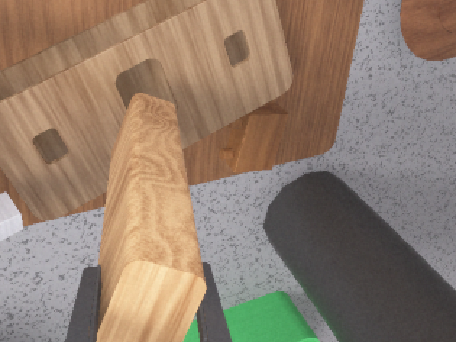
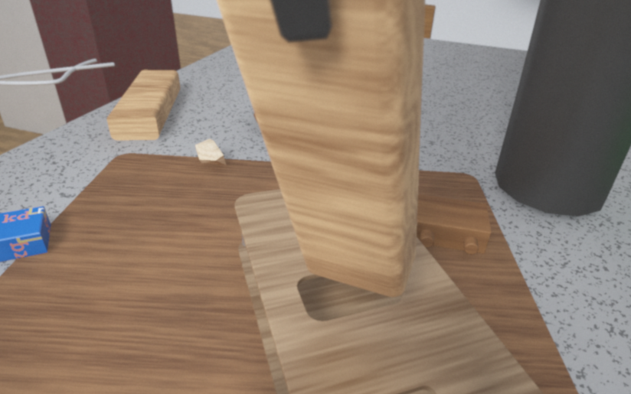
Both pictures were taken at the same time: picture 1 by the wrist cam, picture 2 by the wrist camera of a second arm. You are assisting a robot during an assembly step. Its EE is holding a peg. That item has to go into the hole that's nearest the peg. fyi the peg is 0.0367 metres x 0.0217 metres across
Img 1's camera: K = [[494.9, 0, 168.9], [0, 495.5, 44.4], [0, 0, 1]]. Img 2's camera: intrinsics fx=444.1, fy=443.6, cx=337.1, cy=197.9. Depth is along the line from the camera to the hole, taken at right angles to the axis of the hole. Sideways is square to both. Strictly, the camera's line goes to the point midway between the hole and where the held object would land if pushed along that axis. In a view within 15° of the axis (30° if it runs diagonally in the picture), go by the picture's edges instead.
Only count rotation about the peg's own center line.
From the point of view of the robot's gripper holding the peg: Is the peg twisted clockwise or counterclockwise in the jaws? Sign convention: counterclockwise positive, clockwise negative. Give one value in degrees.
-21
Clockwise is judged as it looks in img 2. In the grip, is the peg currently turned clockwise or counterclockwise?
clockwise
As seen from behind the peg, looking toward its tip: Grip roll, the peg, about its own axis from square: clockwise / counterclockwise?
clockwise
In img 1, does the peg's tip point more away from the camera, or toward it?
away
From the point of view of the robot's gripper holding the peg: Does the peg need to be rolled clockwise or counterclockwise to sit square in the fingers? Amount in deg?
counterclockwise, 21°
